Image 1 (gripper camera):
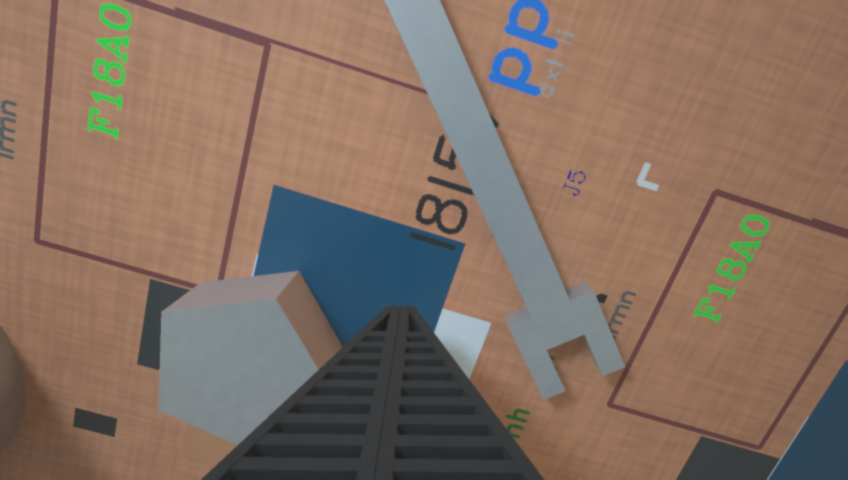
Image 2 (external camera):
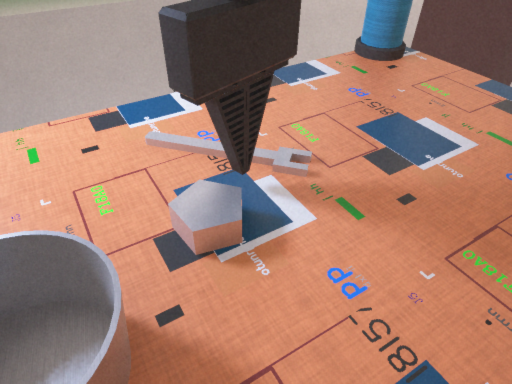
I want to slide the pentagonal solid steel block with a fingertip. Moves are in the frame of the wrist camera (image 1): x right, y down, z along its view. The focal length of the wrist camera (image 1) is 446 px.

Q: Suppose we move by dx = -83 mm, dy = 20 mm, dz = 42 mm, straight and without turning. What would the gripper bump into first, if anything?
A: The pentagonal solid steel block

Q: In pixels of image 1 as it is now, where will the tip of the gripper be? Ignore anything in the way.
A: (228, 350)

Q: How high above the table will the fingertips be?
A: -12 mm

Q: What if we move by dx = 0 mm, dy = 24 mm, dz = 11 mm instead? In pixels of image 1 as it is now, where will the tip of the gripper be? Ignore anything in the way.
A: (402, 378)

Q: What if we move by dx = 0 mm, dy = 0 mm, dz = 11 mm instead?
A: (402, 318)
